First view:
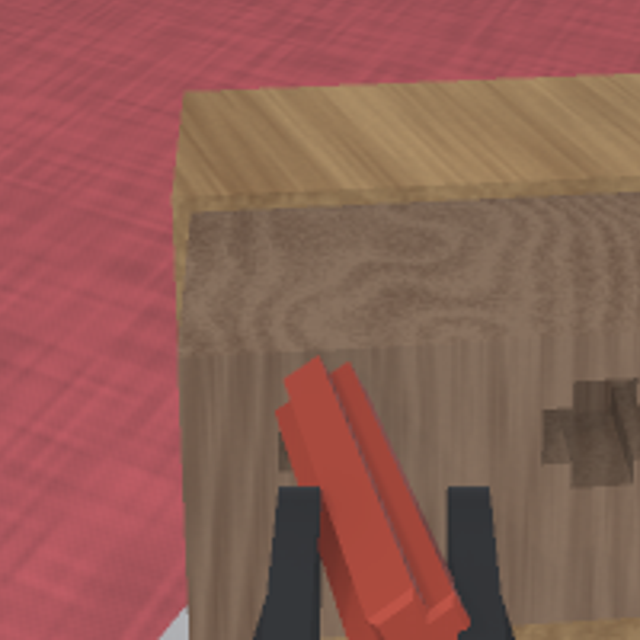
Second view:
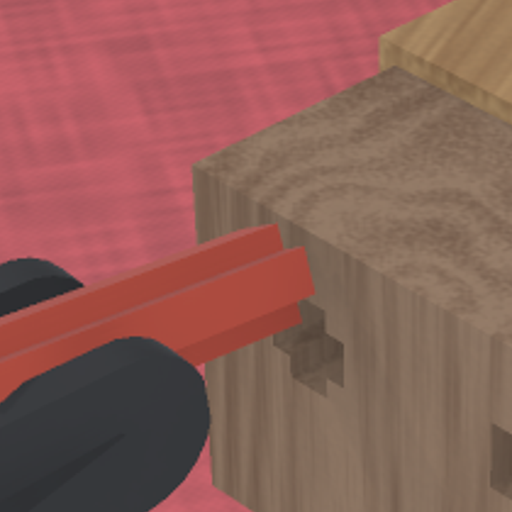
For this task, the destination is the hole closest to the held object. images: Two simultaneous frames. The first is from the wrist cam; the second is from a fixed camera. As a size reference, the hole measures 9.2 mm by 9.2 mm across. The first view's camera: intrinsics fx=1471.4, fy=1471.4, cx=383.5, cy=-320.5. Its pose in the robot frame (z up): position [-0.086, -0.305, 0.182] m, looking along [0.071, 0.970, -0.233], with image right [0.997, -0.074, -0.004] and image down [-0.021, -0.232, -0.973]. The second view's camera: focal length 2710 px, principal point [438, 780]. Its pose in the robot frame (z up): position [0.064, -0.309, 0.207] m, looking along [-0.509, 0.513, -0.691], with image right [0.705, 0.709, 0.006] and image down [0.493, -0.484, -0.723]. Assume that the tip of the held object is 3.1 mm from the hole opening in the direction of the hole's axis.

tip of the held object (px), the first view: [320, 400]
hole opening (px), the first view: [323, 450]
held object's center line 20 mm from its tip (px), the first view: [364, 511]
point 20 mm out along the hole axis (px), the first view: [331, 617]
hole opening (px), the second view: [307, 344]
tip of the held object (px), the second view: [275, 274]
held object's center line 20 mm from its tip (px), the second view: [120, 334]
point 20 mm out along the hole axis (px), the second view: [131, 440]
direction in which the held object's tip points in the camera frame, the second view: [0.57, -0.38, 0.73]
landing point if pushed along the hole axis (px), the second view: [302, 260]
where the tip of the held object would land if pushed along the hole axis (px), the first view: [319, 378]
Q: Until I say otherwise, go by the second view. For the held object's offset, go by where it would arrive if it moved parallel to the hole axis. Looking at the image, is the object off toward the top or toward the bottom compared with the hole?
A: It's off toward the top of the image.
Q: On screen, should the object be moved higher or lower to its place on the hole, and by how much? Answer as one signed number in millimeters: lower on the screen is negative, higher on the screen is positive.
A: -7 mm
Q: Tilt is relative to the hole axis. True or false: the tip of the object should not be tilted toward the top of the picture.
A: False
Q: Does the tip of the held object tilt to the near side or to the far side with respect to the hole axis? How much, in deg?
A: 15.7° to the far side
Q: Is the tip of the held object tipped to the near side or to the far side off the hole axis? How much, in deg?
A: 15.7° to the far side
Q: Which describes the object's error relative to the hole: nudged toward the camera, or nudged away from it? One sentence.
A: It's nudged toward the camera.
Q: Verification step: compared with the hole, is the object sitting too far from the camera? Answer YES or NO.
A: NO
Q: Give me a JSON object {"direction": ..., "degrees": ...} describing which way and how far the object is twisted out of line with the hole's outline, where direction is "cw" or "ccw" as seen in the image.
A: {"direction": "ccw", "degrees": 27.0}
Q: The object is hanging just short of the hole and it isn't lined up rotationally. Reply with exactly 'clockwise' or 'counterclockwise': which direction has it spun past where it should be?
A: counterclockwise
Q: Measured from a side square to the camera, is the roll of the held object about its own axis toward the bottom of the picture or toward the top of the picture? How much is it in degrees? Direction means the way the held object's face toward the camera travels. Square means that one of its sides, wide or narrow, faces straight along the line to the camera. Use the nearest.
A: 9.7° down
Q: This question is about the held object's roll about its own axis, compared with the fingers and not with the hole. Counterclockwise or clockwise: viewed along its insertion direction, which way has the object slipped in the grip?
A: It has slipped counterclockwise in the grip.
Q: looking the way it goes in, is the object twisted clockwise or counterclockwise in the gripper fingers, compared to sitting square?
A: counterclockwise
